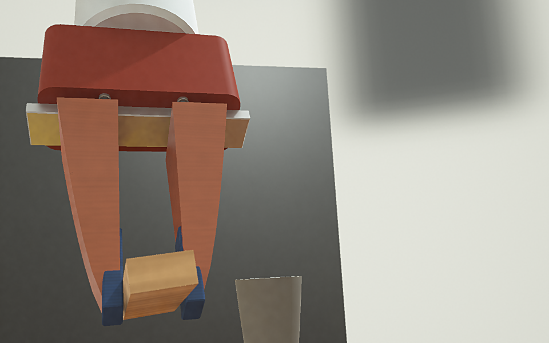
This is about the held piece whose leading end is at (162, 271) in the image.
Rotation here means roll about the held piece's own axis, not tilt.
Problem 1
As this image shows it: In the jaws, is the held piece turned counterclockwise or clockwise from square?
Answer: counterclockwise
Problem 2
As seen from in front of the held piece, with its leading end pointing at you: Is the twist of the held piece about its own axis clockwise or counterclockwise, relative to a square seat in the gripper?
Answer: counterclockwise
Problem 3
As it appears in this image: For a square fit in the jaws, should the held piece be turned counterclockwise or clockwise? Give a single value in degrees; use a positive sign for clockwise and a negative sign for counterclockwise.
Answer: +6
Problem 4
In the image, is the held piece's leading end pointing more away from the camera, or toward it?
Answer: toward
